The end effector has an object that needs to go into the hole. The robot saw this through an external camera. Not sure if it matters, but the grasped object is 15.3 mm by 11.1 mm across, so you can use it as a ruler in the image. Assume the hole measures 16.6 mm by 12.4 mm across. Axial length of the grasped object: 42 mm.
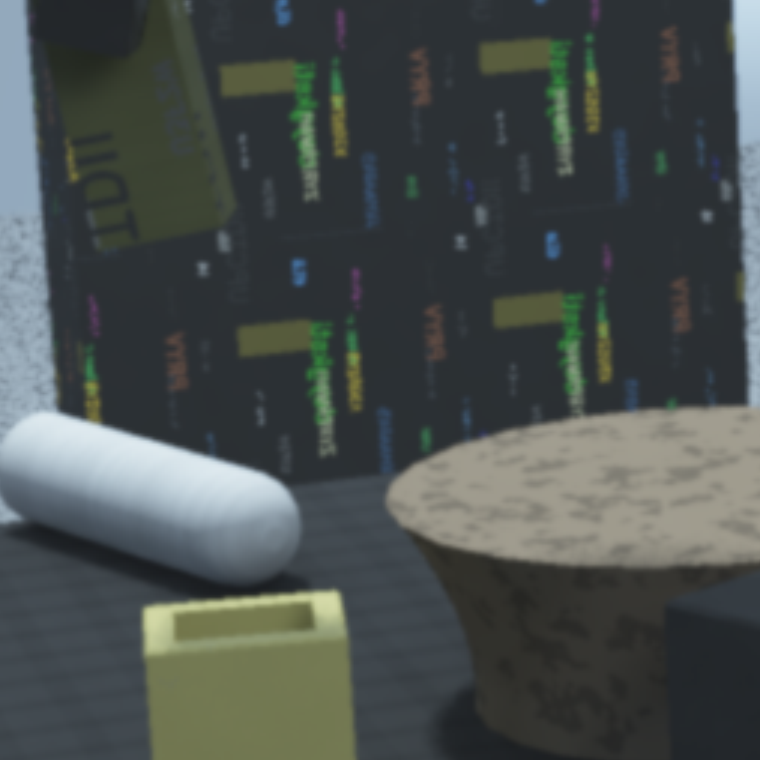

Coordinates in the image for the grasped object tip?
(167, 229)
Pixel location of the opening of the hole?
(244, 620)
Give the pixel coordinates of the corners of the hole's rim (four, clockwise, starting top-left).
(172, 612), (311, 600), (317, 629), (174, 641)
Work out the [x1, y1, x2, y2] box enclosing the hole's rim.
[172, 600, 317, 641]
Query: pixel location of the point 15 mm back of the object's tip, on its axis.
(137, 109)
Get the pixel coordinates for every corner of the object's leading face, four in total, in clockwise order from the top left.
(114, 231), (236, 207), (222, 226), (97, 252)
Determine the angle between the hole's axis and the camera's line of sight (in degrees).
73
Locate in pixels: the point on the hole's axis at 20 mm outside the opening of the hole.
(233, 458)
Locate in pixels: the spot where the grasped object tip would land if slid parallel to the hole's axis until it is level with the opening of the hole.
(192, 587)
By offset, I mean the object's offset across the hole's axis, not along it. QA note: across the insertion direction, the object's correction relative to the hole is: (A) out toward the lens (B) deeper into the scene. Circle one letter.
A
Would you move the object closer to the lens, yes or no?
Yes
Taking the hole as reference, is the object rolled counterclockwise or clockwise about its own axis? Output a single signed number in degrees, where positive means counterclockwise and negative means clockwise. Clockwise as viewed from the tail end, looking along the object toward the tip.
-11
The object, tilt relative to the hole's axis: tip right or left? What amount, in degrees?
10 deg right
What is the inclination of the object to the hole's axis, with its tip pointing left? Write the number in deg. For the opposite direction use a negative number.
-10
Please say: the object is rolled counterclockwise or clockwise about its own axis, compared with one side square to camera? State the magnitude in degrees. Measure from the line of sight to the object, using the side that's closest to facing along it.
12 deg clockwise
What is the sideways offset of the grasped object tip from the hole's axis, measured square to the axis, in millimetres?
17
